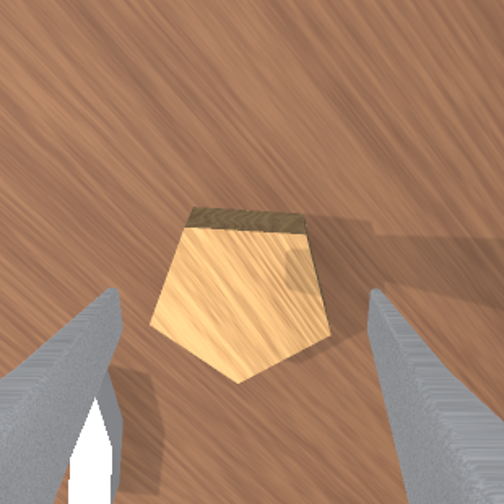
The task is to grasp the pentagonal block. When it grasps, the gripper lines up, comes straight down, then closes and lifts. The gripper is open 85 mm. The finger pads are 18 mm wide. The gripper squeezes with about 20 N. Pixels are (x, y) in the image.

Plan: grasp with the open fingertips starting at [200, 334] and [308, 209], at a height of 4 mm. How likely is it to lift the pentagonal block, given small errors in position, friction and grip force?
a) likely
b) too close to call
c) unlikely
a
